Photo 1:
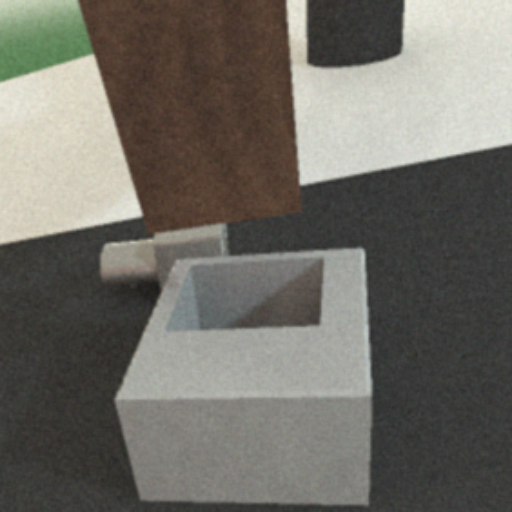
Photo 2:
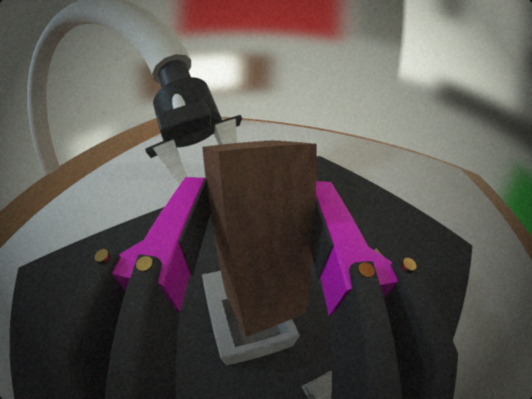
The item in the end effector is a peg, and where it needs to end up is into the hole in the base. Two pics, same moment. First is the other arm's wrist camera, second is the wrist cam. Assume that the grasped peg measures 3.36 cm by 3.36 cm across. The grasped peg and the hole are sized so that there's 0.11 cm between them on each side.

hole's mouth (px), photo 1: (248, 292)
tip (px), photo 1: (223, 176)
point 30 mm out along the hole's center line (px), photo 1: (236, 168)
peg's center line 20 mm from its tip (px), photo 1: (208, 92)
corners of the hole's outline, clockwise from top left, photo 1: (190, 265), (324, 256), (320, 325), (164, 331)
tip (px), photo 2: (263, 303)
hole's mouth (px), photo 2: (253, 316)
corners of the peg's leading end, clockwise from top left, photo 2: (225, 293), (276, 277), (306, 312), (245, 337)
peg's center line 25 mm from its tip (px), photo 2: (260, 269)
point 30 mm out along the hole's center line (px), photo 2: (253, 295)
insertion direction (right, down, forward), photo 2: [-0.05, 0.82, 0.58]
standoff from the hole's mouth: 26.9 mm
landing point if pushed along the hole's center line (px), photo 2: (261, 320)
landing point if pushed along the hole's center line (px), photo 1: (235, 284)

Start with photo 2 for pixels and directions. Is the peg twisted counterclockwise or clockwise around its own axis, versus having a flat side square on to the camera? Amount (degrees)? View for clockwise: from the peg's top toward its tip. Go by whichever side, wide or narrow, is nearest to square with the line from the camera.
21.4° counterclockwise

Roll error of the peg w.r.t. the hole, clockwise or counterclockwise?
counterclockwise

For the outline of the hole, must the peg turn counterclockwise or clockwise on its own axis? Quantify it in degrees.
5.8° clockwise

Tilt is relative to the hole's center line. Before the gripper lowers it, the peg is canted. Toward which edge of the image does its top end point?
Left

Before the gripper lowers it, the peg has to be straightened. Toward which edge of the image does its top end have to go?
Right

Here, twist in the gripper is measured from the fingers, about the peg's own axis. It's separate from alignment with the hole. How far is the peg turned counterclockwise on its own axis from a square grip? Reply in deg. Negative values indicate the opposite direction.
23.5

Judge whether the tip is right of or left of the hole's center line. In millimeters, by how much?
5.4 mm right

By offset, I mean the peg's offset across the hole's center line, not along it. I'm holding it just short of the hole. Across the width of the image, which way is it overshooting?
To the right.

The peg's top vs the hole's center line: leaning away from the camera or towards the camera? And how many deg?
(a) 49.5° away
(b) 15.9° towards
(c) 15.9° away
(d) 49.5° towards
c

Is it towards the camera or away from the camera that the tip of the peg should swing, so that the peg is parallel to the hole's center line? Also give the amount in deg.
15.9° away

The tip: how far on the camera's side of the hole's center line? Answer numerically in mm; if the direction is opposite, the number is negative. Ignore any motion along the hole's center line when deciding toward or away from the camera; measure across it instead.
3.1

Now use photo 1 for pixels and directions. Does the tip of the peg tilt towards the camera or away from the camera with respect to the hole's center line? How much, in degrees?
16.4° away

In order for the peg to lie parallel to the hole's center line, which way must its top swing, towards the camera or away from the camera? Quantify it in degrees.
16.4° away
